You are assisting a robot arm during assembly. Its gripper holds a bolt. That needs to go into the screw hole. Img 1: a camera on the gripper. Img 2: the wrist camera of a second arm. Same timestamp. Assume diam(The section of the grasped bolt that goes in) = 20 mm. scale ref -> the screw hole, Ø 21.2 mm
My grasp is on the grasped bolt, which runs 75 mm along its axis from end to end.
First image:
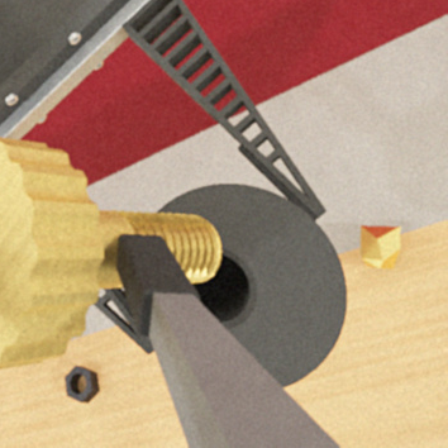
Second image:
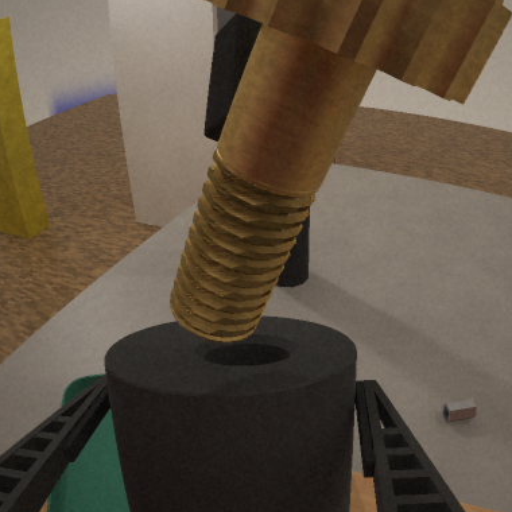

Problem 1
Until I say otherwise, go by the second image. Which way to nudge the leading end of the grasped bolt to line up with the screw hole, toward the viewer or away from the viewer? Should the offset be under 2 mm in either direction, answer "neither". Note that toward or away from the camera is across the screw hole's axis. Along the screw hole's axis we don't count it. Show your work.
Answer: Tip at (213, 311), screw hole at (246, 348)
Gap along the axis ≈ 12.0 mm
Pushed straight in, it lands at (216, 365)
Its miss has a component of 15.6 px toward the viewer
Scale that way ≈ 1.38 px/mm
Offset = 15.6 / 1.38 = 11.3 mm
So: away
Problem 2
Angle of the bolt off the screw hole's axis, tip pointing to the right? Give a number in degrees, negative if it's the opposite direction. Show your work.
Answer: Tip at (213, 311)
50 mm back along its center line: (302, 86)
If it were straight, that would be at (211, 74)
The difference has a component of 83.7 px to the right
At about 5.45 px/mm, that's 83.7 / 5.45 = 15.4 mm
Its tail end leans asin(15.4 / 50) = 18° that way, so its tip points to the left
So: -18
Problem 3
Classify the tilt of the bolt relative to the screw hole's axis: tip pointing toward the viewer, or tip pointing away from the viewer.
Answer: away
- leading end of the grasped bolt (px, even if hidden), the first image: (194, 248)
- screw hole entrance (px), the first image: (213, 288)
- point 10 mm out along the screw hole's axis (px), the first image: (212, 292)
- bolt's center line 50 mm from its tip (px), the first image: (62, 248)
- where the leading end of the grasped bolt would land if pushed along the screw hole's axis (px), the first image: (197, 246)
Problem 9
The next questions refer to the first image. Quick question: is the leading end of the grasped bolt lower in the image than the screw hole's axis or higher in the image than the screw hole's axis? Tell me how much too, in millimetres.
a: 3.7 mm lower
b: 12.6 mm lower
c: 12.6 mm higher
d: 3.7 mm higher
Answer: c
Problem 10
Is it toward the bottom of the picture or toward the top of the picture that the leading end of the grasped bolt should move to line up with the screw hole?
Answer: down
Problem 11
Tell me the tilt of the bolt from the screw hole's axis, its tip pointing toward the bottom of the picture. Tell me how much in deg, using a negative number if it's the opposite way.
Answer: 2
